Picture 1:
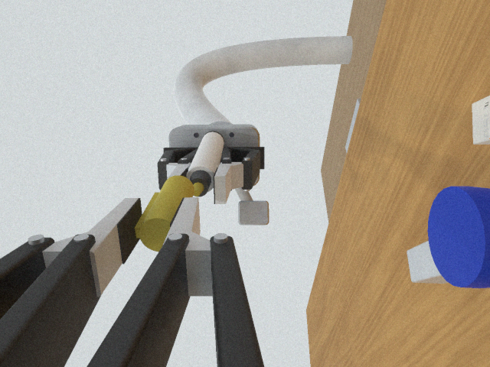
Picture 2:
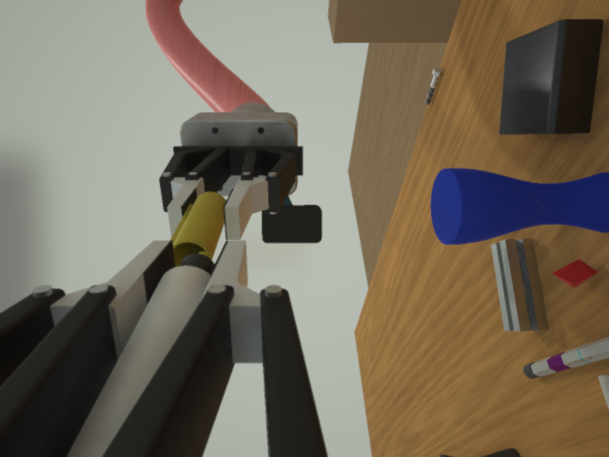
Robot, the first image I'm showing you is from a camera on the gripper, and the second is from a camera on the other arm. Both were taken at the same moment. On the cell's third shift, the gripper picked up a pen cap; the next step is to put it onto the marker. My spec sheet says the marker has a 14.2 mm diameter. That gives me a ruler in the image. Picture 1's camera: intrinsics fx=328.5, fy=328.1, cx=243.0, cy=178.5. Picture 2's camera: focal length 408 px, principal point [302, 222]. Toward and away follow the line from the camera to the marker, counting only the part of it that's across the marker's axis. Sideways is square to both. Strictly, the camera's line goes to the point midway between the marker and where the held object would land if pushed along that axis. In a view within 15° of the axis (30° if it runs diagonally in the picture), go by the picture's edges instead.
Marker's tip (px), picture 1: [196, 193]
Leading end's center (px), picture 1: [179, 189]
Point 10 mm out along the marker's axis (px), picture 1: [194, 200]
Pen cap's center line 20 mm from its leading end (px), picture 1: [171, 205]
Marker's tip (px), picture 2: [203, 255]
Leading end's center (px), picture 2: [190, 258]
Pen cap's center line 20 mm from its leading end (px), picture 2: [200, 233]
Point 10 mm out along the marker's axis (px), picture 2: [209, 243]
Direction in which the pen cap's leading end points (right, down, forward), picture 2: [0.00, 0.49, -0.87]
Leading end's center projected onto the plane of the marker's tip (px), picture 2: [184, 270]
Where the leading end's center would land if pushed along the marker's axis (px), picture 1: [181, 183]
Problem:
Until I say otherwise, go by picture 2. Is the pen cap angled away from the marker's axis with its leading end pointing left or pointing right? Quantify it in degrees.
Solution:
1.0° right
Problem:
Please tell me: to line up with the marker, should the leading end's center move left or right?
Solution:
Right
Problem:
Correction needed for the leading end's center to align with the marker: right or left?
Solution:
Right
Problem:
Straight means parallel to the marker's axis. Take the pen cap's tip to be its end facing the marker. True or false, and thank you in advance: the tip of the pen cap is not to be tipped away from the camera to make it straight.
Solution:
True
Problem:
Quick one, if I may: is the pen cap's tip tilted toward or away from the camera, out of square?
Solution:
Away
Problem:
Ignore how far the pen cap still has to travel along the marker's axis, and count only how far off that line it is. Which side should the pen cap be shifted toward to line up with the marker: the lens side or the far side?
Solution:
the lens side
